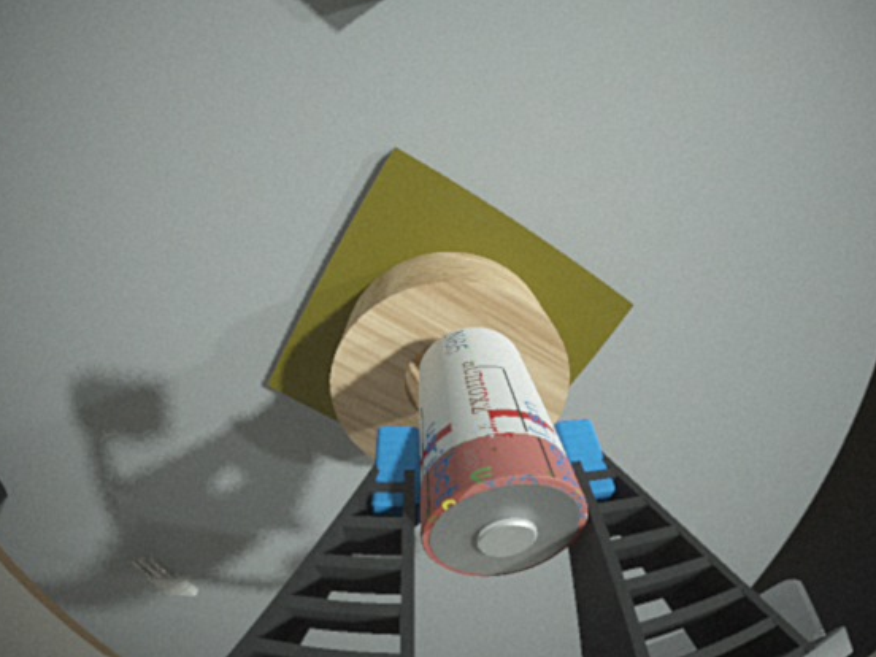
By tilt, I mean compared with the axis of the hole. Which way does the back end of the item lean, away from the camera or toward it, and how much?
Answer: Toward the camera, 2 degrees.
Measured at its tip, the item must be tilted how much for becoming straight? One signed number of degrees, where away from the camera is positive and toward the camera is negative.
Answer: -2°
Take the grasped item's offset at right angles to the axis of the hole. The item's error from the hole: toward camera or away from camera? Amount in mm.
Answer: Toward camera, 9.0 mm.
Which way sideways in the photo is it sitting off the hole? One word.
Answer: right
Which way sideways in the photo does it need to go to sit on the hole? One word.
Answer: left
